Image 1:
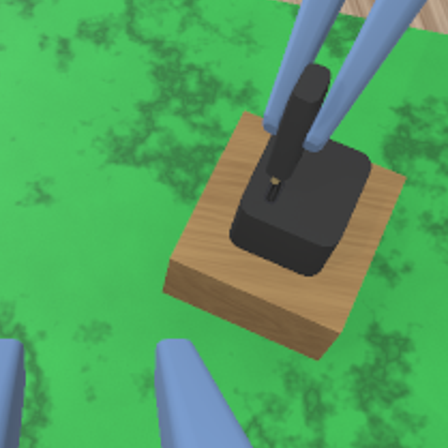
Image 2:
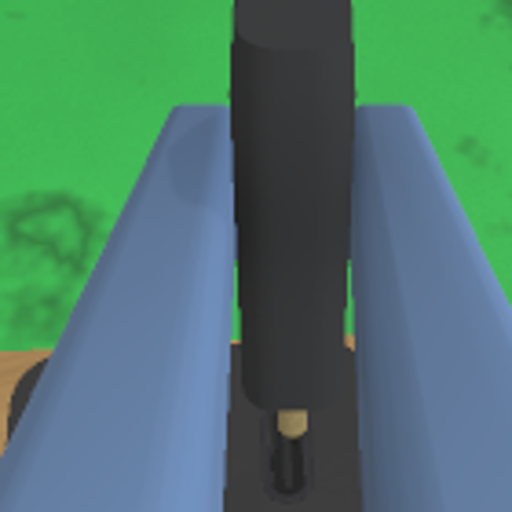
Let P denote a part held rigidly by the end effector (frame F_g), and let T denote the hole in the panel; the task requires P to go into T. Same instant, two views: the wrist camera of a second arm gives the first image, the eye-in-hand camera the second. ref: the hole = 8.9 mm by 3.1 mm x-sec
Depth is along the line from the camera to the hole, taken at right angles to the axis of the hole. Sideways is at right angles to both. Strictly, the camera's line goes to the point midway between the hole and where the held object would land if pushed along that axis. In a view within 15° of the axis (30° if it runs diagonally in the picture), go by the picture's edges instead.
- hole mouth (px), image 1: [274, 190]
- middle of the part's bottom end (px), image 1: [279, 173]
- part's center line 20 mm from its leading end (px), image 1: [291, 138]
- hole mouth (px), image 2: [287, 451]
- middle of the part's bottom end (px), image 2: [292, 398]
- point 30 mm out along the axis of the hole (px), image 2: [278, 263]
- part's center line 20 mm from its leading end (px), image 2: [292, 251]
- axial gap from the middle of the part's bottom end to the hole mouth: 10 mm
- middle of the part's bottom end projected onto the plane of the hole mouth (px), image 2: [294, 450]
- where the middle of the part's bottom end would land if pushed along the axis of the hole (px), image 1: [272, 189]
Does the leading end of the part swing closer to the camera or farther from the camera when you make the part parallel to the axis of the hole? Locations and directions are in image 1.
closer
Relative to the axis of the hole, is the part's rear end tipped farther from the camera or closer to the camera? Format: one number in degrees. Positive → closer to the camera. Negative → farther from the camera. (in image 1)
+4
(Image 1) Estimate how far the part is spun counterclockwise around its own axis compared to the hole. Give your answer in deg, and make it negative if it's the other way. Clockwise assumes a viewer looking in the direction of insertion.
-3
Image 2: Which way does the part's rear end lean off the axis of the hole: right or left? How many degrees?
1° right
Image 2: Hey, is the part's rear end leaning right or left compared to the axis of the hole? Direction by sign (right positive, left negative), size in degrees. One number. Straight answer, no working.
+1
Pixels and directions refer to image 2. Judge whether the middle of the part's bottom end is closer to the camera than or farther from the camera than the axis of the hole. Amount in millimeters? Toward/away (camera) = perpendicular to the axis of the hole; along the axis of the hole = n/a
0 mm
